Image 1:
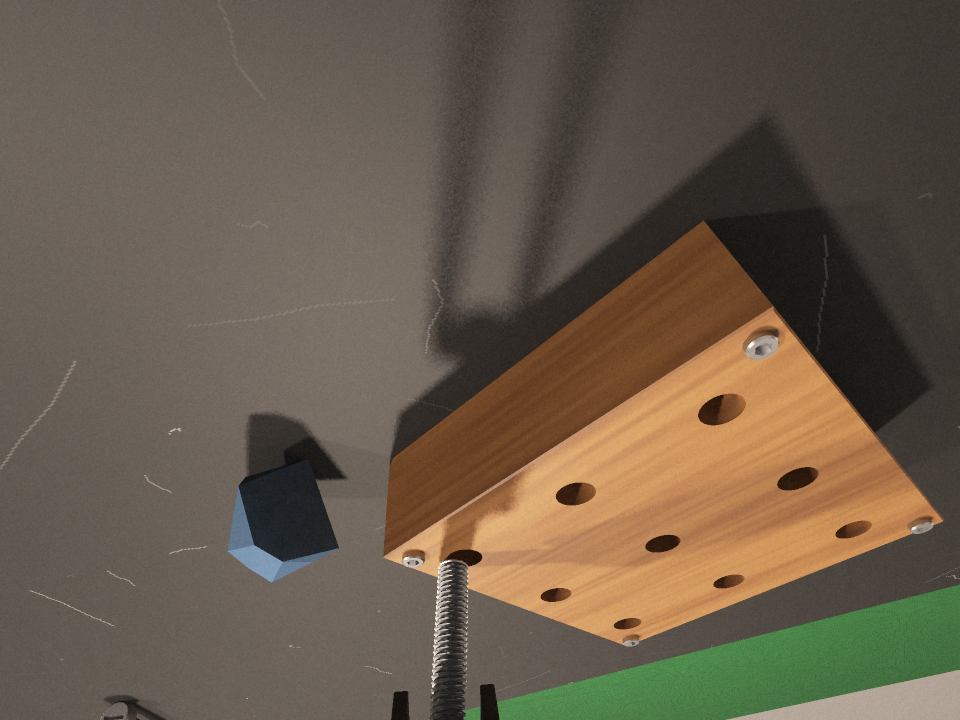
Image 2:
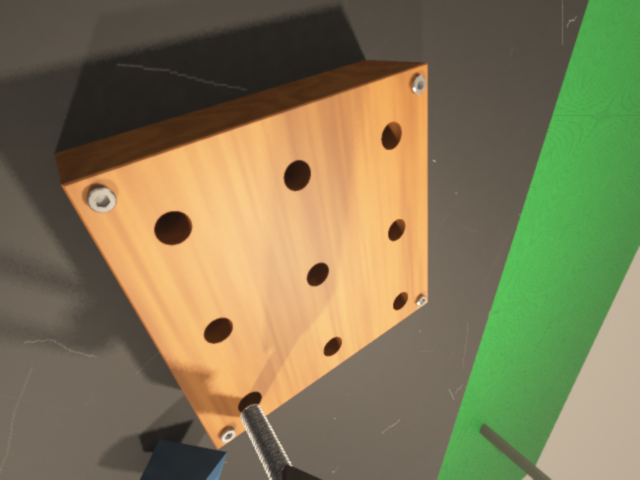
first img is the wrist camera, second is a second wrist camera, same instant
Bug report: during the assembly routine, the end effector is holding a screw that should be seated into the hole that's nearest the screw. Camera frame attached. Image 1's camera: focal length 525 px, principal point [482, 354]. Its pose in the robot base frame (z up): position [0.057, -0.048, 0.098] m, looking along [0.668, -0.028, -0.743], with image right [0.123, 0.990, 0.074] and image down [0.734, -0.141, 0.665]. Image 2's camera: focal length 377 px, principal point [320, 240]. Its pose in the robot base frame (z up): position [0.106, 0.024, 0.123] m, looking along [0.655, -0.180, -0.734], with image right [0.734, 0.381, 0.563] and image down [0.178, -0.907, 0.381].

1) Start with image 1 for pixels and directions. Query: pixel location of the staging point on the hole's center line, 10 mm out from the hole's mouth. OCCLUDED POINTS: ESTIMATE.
[466, 596]
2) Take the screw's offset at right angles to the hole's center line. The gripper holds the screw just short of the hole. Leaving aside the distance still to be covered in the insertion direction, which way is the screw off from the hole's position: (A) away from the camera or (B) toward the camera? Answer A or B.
A
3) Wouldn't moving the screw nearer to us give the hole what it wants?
Yes
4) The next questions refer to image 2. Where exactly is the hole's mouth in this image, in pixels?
[250, 402]
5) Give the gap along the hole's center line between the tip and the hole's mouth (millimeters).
1
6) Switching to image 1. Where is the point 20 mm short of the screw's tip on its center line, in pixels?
[450, 648]
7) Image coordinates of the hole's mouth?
[464, 558]
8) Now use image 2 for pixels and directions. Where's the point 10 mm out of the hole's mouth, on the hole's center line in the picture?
[262, 422]
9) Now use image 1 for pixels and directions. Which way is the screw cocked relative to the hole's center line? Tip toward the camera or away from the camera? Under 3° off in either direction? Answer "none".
none
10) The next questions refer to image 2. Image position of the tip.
[250, 411]
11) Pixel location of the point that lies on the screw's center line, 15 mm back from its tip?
[267, 446]
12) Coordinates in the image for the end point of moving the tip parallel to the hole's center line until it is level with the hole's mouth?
[248, 409]
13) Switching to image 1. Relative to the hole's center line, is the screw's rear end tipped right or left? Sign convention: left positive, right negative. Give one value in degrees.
4
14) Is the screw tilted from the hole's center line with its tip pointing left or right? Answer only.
Right
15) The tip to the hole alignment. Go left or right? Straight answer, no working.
Right
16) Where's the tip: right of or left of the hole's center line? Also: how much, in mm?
3 mm left
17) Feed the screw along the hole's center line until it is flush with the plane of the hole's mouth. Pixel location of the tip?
[453, 561]
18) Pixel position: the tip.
[453, 565]
